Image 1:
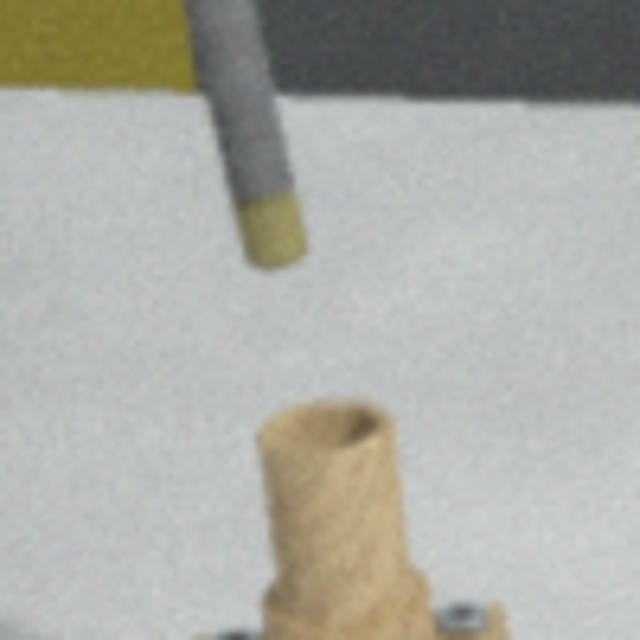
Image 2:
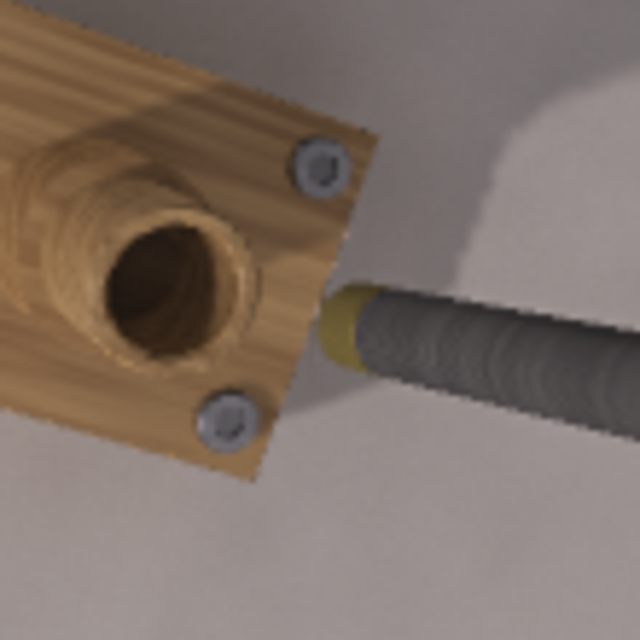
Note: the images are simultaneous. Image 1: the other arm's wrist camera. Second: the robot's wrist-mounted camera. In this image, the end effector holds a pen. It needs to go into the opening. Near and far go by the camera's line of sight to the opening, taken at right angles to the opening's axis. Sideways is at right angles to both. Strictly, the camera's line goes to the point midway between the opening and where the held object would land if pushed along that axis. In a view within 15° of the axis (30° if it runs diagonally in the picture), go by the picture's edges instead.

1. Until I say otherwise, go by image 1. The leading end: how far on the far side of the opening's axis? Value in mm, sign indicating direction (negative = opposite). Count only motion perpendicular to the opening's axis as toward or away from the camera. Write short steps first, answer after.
Image 1: leading end at (279, 262), opening at (325, 425)
Image 2: leading end at (353, 324), opening at (175, 291)
Let g be the gap along the axis, d the offset away from image 1's camera, and s the offset to the right in image 1
s ≈ -3.0 mm
In image 1 it looks 18.6 mm out along the axis: 0.91 g + 0.41 d = 18.6
In image 2 it looks 13.9 mm out along the axis: 0.29 g + 0.93 d + 0.24 s = 13.9
Solving: g = 15.5 mm, d = 10.9 mm
So: 10.9
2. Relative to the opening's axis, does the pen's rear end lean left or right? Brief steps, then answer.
Leading end at (279, 262)
20 mm back along its center line: (238, 88)
If it were straight, that would be at (258, 89)
The difference has a component of 19.8 px left
At about 9.33 px/mm, that's 19.8 / 9.33 = 2.1 mm
Its rear end leans asin(2.1 / 20) = 6° that way, so its leading end points right
So: left
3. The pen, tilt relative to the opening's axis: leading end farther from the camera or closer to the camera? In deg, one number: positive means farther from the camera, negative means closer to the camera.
-4
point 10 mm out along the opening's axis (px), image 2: (204, 309)
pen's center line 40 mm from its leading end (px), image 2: (584, 374)
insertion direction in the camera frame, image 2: [-0.43, -0.09, 0.90]
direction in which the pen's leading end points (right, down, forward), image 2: [-0.53, -0.02, 0.85]
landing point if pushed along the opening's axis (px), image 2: (299, 295)
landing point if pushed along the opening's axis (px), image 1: (294, 389)
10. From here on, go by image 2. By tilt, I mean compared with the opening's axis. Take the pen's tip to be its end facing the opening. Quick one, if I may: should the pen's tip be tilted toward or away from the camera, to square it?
Away
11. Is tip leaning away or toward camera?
toward
